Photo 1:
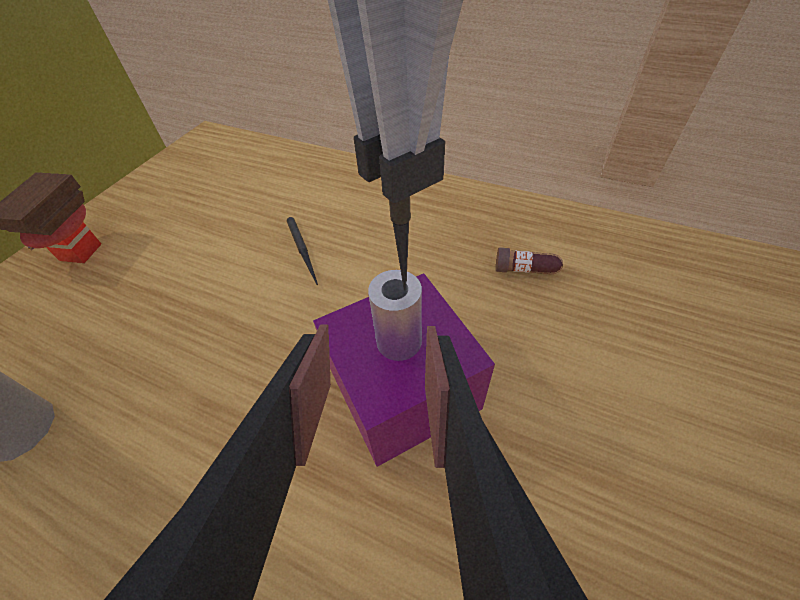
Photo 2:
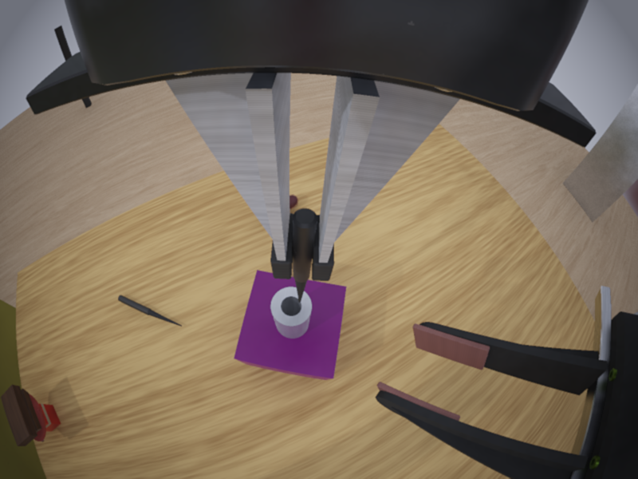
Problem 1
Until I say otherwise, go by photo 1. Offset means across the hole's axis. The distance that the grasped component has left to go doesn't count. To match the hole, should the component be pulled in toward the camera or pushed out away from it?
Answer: Pushed out
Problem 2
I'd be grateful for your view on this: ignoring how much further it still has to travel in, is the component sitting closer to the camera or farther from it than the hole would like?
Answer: closer
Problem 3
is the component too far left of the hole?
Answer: no
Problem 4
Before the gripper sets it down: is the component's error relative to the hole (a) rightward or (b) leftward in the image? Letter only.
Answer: a
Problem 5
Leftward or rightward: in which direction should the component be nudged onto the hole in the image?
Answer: Leftward
